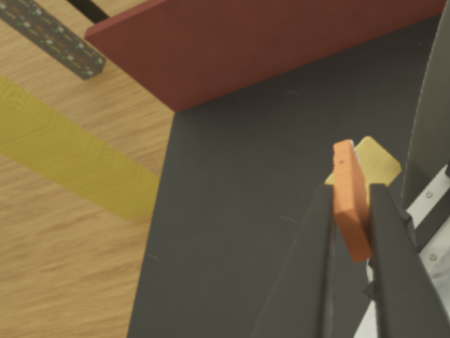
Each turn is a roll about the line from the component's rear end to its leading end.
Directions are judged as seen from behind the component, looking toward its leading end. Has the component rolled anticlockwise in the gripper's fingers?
yes
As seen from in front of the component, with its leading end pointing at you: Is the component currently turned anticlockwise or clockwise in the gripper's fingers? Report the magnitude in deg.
clockwise, 19°
